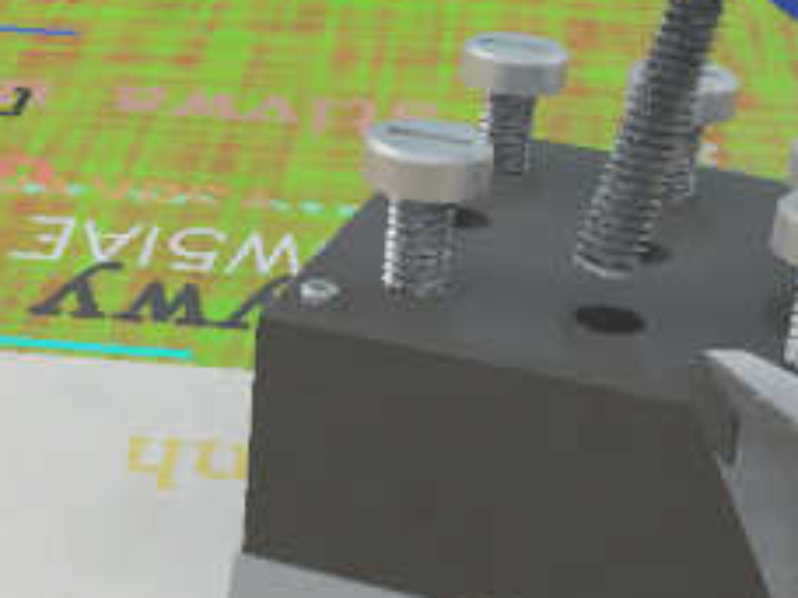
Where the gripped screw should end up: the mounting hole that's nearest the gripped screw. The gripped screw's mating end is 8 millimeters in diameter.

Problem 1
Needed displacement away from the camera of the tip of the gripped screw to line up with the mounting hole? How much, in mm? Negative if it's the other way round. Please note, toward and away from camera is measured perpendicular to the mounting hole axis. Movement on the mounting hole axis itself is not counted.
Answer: -2
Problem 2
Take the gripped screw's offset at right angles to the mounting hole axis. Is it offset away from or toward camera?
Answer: Away
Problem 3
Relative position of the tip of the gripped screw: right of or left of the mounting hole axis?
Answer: left
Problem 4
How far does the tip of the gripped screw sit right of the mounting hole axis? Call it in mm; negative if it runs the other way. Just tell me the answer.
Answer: -2
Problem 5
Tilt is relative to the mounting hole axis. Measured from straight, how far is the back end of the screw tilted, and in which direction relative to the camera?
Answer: 10°, away from the camera
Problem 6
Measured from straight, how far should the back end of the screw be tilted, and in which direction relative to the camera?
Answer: 10°, toward the camera
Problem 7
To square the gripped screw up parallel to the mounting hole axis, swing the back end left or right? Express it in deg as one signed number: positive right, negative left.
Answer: -10
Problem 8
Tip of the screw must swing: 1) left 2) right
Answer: 2
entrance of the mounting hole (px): [610, 319]
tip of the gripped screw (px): [603, 269]
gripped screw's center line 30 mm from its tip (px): [690, 20]
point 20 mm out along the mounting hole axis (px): [635, 156]
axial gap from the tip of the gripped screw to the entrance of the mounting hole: 5 mm
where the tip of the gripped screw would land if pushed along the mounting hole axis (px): [597, 310]
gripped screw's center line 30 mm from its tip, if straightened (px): [641, 17]
